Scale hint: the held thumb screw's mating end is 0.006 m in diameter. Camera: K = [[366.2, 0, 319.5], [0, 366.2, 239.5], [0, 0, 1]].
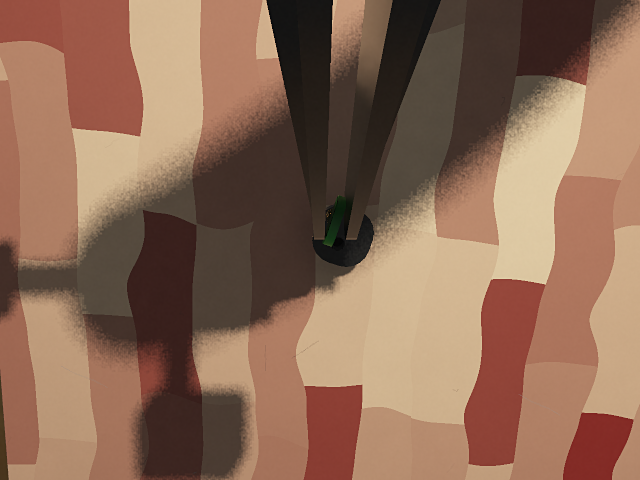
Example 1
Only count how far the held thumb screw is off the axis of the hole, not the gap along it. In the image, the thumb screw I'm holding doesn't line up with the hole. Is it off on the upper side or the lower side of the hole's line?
upper

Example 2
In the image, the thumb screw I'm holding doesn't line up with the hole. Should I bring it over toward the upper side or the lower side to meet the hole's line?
lower

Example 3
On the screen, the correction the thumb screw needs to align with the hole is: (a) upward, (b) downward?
(b) downward

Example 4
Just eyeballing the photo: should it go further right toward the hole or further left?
It should go further right.
